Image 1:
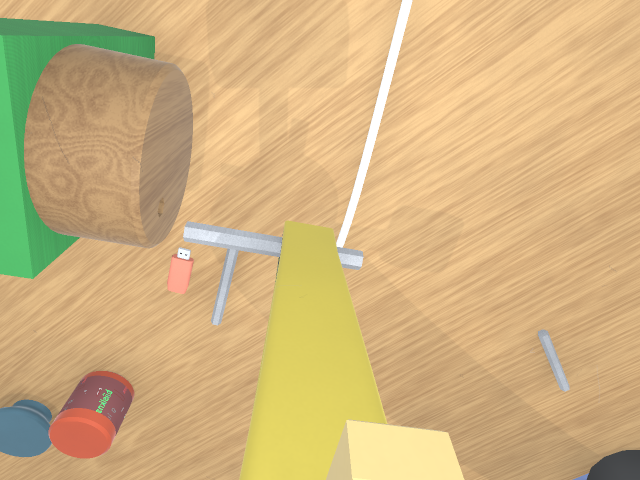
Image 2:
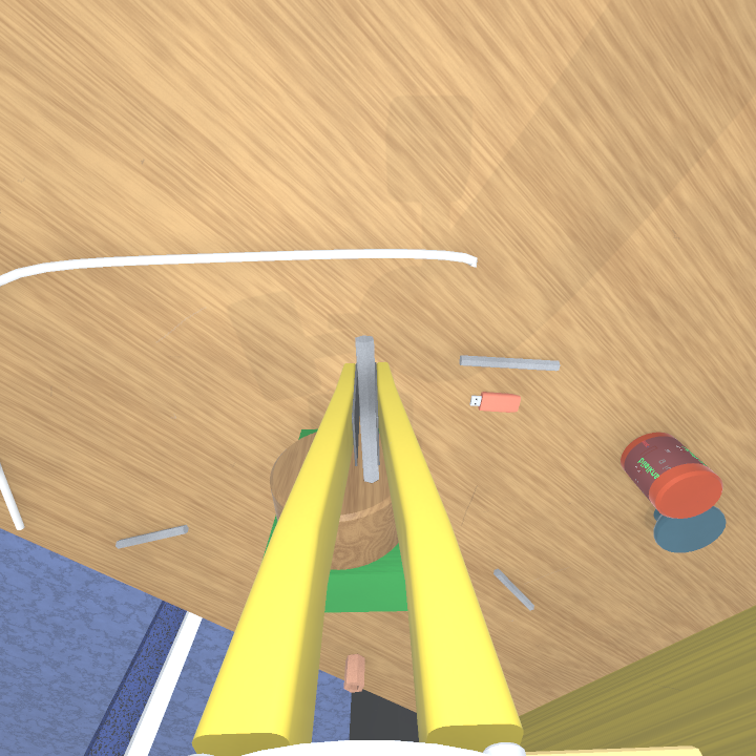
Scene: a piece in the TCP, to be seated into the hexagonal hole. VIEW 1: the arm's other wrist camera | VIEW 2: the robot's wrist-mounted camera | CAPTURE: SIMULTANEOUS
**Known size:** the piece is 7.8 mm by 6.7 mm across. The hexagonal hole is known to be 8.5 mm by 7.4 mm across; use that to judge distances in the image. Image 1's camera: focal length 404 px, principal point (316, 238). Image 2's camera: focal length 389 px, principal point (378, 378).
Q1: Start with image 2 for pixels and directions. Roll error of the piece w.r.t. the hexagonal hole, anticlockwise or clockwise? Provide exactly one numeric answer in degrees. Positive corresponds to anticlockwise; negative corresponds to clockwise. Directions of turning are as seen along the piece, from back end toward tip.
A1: 8

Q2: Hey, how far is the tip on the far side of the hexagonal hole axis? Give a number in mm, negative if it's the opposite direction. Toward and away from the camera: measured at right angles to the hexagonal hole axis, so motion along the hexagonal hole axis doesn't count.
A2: -15.4

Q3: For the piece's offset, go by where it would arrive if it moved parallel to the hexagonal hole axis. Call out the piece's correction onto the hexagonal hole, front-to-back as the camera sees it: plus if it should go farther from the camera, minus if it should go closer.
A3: +15.4 mm

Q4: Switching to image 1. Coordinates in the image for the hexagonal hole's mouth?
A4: (161, 207)

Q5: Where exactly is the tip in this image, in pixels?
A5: (185, 231)

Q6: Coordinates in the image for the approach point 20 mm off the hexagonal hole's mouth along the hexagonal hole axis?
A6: (210, 216)

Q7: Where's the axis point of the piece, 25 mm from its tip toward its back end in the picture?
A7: (252, 242)

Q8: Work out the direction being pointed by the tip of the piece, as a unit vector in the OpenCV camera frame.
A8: [-0.98, -0.17, -0.11]

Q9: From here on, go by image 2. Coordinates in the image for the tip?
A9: (371, 477)

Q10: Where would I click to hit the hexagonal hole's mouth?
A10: (371, 477)

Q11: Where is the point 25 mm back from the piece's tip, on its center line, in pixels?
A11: (369, 432)

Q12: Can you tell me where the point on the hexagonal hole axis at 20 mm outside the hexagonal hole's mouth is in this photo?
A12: (369, 446)

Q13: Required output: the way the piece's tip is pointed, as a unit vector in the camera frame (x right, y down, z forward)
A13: [0.03, 0.89, 0.46]

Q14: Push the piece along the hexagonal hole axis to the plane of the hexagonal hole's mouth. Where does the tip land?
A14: (372, 500)

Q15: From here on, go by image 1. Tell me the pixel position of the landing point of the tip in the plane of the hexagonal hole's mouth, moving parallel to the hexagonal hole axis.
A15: (147, 224)
